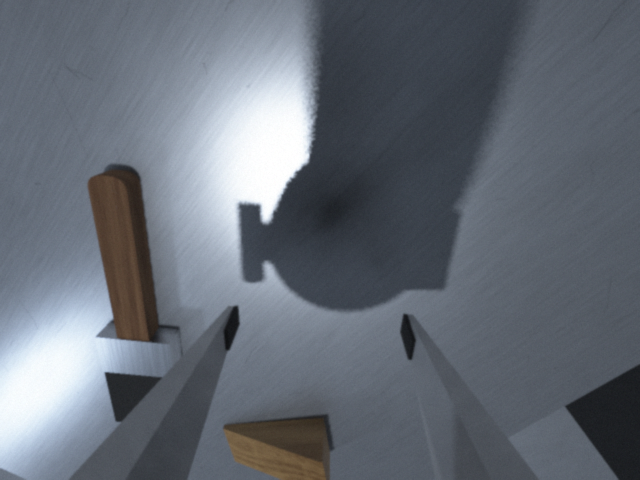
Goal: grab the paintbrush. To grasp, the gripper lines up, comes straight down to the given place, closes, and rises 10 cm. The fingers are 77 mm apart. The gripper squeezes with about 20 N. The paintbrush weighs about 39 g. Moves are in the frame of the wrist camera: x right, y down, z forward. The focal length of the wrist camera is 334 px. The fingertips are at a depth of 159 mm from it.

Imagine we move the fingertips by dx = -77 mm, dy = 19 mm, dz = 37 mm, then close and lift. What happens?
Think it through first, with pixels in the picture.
Open fingertips: (124, 332) and (255, 338)
Their height above the table: 4 mm
Way in: a finger hits the paintbrush at (115, 348).
Answer: A finger hits the paintbrush on the way in.

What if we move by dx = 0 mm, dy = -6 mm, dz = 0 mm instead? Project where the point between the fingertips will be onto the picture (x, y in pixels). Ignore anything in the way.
(320, 304)
